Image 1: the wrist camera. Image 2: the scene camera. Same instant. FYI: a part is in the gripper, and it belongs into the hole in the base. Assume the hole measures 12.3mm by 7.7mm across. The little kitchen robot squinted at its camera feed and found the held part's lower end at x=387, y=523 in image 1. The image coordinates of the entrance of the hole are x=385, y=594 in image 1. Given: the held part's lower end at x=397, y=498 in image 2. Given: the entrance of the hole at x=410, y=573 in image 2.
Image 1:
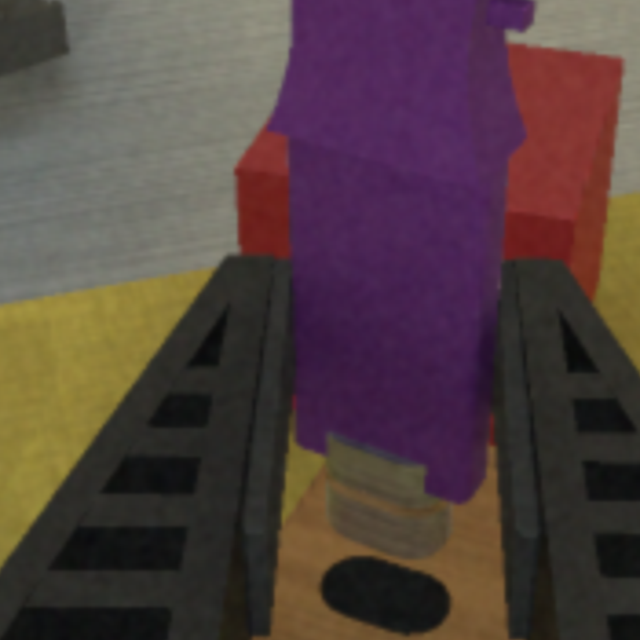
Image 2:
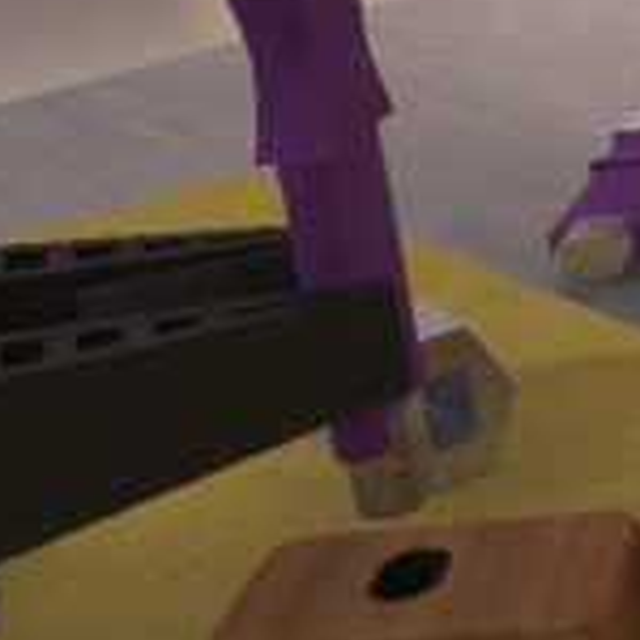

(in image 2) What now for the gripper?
Turn the part 4° anticlockwise, as seen from its top. Then slide it straight in.
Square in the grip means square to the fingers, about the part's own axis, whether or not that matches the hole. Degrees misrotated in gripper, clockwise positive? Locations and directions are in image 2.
+27°
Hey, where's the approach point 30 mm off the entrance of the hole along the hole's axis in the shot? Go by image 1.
x=389, y=331
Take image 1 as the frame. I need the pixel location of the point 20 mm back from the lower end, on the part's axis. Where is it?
x=392, y=342
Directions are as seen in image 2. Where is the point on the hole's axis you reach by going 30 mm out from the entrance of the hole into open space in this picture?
x=355, y=305
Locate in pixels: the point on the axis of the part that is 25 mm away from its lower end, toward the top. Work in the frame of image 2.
x=353, y=271
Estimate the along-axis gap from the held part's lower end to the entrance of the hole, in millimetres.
8.6
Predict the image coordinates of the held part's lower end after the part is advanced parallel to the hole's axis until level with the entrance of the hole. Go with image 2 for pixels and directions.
x=412, y=573
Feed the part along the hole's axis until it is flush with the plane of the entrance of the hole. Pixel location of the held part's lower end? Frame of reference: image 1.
x=386, y=592
